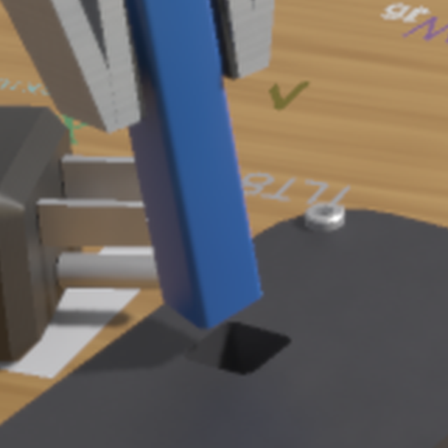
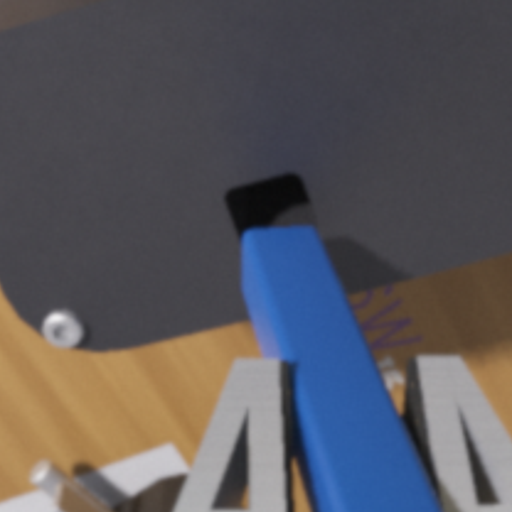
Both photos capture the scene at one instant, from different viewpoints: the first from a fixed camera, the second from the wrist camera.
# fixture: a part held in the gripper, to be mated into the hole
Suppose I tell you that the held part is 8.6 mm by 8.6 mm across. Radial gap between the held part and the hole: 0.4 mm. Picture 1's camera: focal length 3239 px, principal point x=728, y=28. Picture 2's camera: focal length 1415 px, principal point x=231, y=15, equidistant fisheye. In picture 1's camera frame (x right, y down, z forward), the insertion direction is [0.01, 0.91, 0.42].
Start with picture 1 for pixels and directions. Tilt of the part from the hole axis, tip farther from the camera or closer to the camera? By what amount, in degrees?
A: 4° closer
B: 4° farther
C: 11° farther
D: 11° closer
C
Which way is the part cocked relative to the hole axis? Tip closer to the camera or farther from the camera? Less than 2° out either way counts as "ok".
Farther
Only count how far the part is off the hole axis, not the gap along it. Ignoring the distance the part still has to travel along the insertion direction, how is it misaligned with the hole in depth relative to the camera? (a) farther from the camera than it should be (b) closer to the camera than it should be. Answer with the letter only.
a
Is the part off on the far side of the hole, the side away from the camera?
Yes
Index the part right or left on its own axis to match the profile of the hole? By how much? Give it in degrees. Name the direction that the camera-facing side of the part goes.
18° right
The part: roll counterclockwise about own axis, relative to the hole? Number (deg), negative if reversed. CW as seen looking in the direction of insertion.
-18
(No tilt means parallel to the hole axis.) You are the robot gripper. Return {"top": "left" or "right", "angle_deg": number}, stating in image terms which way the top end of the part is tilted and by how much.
{"top": "left", "angle_deg": 4}
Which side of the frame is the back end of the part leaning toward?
Left
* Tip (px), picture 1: x=211, y=296
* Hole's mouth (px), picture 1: x=237, y=347
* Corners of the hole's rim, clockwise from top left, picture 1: x=178, y=357, x=228, y=319, x=296, y=338, x=247, y=377
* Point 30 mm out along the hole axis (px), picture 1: x=217, y=108
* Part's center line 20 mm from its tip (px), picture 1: x=185, y=156
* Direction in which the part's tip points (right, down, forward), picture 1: [0.05, 0.80, 0.59]
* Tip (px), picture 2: x=280, y=262
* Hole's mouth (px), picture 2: x=272, y=214
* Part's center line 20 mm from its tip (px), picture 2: x=312, y=348
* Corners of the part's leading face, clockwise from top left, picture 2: x=242, y=230, x=319, y=225, x=317, y=293, x=242, y=298
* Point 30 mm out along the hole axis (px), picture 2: x=269, y=370
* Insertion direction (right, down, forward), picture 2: [0.03, -0.38, 0.92]
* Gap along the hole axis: 5.9 mm
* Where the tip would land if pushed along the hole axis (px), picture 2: x=280, y=234
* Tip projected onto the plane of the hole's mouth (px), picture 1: x=215, y=342
